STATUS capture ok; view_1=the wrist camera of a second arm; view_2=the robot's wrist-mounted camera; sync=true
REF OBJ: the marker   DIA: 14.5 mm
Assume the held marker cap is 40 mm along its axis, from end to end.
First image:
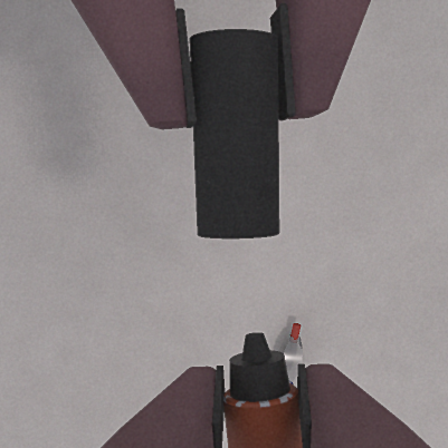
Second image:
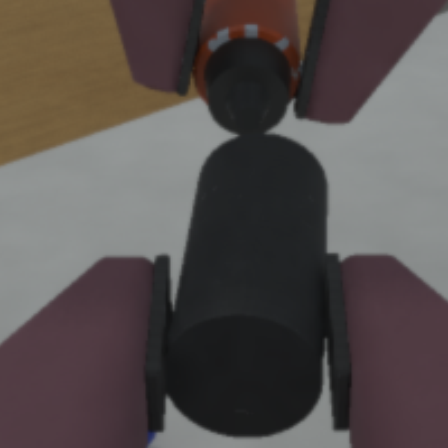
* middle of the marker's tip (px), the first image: (254, 334)
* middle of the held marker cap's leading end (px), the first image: (238, 234)
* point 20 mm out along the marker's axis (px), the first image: (246, 249)
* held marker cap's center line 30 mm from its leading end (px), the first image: (235, 88)
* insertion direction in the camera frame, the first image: [0.09, 0.97, 0.23]
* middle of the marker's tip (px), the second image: (248, 119)
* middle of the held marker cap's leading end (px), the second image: (262, 187)
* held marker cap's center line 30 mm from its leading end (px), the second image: (248, 324)
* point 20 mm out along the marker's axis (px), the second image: (248, 191)
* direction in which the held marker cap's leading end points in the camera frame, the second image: [0.07, -0.53, 0.85]
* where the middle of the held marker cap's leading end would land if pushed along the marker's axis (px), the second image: (260, 102)
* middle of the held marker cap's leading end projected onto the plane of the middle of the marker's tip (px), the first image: (248, 338)
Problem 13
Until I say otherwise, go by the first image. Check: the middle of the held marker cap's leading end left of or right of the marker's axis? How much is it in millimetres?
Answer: left, 1.4 mm
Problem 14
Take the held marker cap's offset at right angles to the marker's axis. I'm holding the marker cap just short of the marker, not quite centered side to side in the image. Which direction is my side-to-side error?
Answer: Leftward.
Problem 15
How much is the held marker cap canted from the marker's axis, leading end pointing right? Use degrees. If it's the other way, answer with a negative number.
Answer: -4
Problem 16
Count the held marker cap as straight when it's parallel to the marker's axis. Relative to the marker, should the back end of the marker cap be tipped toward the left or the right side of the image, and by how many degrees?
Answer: Toward the left side, 4 degrees
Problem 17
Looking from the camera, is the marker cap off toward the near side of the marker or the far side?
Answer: Near side
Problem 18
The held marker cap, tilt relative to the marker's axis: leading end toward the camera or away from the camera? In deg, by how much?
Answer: away, 1°
